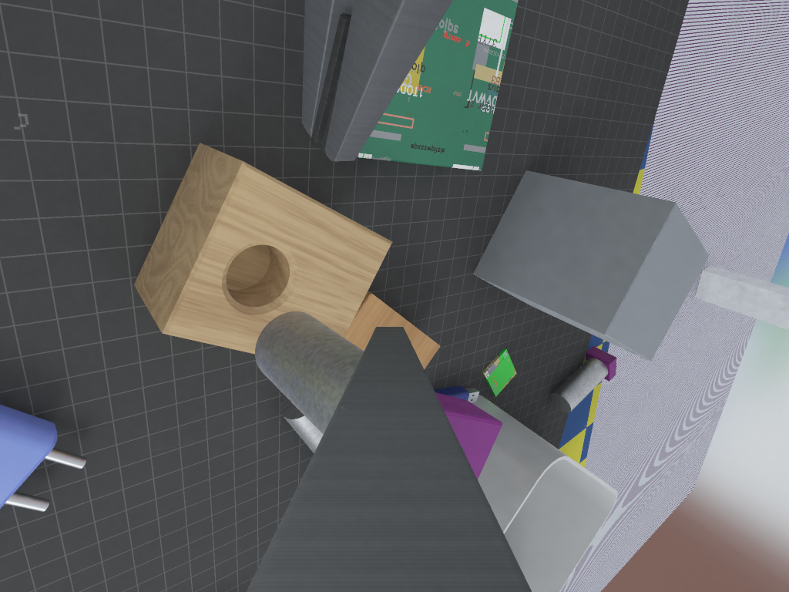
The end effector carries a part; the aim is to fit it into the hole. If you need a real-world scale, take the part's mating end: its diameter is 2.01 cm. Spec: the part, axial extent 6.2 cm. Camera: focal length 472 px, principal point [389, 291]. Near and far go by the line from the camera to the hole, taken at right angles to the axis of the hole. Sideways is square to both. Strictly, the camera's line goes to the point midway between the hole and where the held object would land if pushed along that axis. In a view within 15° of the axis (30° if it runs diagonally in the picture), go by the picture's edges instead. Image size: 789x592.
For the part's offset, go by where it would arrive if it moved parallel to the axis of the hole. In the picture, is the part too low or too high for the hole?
It's too low in the picture.
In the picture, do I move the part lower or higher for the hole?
Move it higher in the picture.
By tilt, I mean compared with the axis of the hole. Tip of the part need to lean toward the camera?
Yes
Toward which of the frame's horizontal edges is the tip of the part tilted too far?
Toward the bottom edge
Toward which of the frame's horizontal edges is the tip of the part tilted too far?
Toward the bottom edge
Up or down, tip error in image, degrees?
Down 3.1°
